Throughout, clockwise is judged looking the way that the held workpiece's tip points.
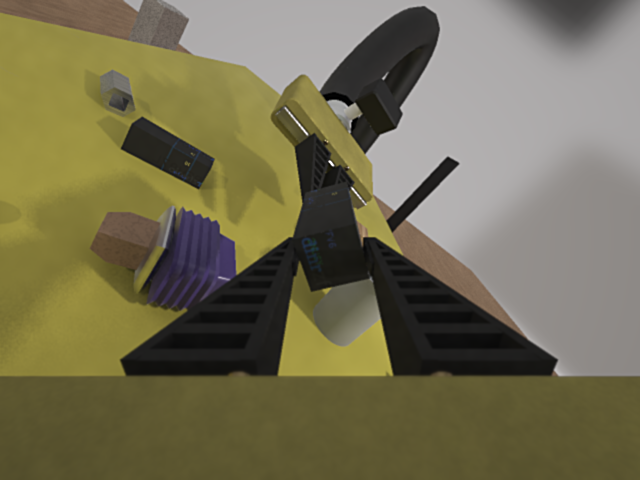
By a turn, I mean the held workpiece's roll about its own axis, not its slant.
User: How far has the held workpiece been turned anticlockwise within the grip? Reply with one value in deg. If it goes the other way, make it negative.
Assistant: 15.6
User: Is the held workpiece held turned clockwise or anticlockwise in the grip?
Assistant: anticlockwise
